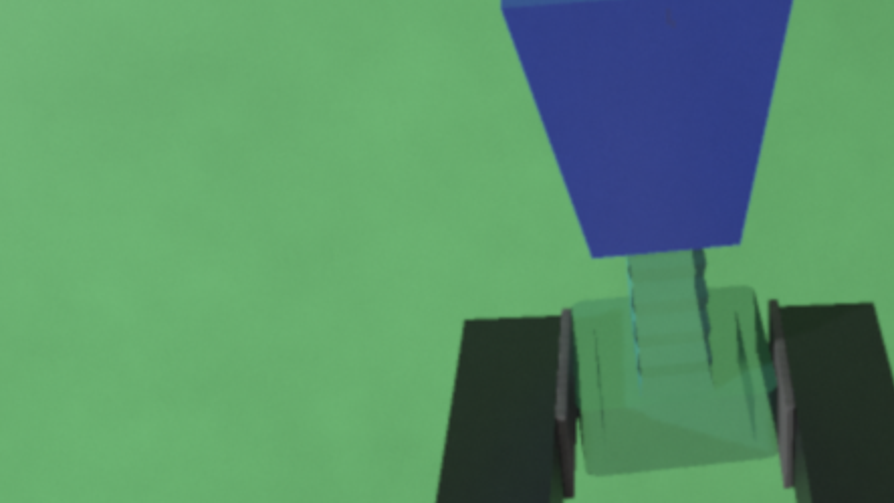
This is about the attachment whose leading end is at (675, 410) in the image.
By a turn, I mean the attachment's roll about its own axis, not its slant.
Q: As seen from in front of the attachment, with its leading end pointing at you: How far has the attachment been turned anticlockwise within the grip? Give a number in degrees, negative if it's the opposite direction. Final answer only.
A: -3.2
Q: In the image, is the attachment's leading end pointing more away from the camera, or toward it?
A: Away
